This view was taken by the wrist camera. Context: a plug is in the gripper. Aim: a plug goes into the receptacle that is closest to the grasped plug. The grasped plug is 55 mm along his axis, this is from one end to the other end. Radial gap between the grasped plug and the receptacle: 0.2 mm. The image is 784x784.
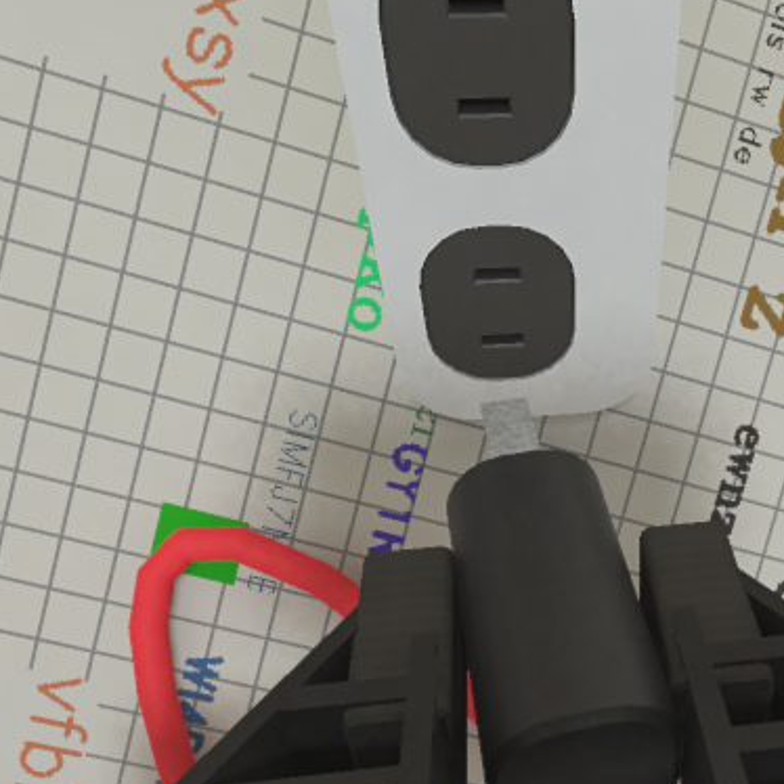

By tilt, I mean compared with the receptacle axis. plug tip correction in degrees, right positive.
6

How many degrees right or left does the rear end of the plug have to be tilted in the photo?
6° left.

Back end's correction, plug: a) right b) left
b

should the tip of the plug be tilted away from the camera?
no

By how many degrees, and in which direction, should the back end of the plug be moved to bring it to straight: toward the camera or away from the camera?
5°, away from the camera

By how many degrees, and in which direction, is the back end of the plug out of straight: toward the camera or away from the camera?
5°, toward the camera

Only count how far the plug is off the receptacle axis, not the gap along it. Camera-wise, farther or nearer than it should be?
Farther
